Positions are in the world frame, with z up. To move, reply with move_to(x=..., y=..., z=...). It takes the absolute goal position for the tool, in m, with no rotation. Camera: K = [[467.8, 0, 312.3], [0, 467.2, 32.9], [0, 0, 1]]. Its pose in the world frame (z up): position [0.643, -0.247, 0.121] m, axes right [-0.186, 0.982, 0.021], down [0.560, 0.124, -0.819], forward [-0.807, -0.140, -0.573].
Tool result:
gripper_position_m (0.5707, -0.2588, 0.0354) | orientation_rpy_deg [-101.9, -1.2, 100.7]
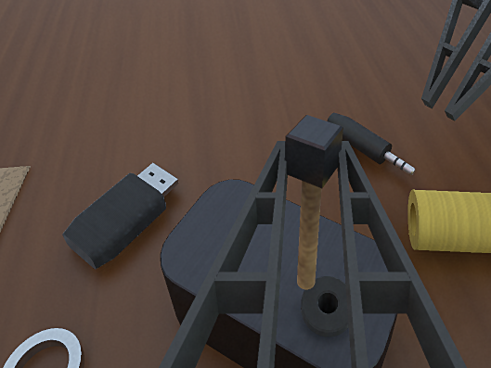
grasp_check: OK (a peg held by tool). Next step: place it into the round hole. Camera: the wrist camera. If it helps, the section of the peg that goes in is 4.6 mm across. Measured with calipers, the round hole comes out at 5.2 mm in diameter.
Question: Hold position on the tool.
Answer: move_to(x=0.5707, y=-0.2588, z=0.0354)
